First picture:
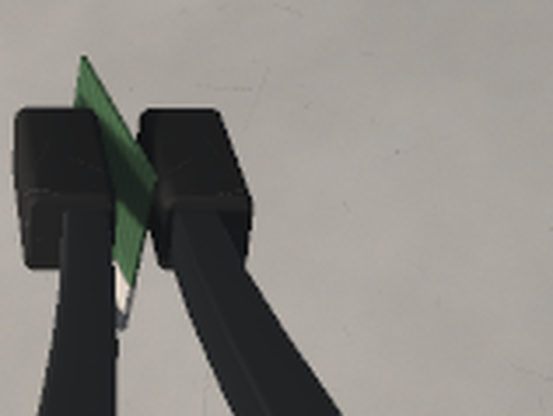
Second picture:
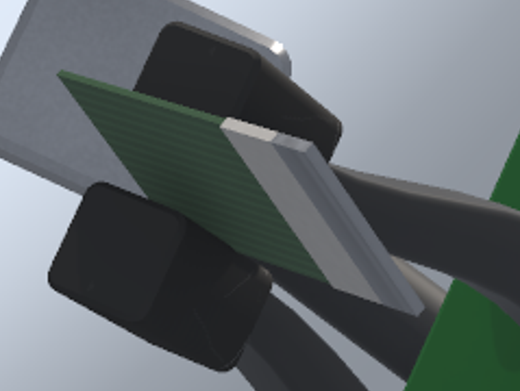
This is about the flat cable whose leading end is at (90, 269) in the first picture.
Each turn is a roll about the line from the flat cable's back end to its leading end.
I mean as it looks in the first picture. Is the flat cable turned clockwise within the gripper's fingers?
No
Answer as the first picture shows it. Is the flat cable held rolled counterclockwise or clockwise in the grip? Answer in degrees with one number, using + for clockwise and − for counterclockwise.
-21
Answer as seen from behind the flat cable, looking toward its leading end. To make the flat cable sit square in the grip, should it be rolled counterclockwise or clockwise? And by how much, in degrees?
Clockwise, 21°
